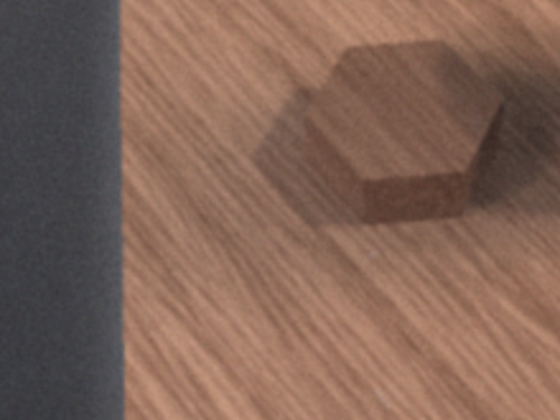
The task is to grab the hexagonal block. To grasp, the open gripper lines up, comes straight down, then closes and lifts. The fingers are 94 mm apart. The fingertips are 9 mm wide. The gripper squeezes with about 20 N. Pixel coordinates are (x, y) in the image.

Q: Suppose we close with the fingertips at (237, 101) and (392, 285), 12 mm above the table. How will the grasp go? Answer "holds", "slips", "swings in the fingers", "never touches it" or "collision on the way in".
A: never touches it
